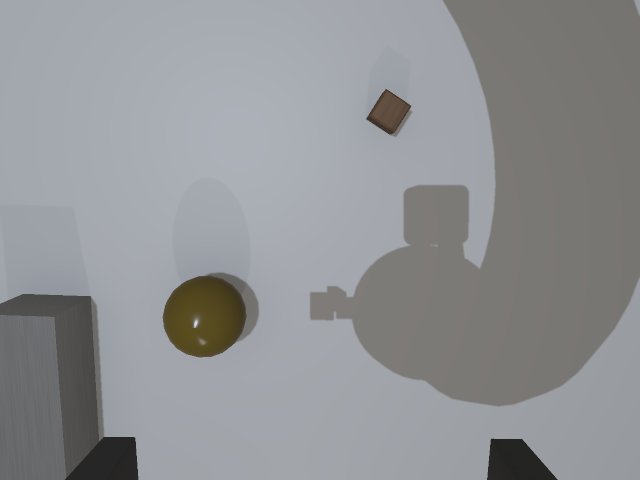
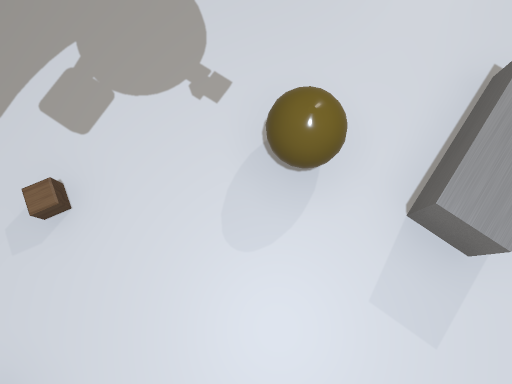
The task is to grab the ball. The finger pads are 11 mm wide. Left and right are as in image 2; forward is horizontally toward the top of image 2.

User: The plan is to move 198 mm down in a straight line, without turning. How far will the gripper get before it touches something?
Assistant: All the way
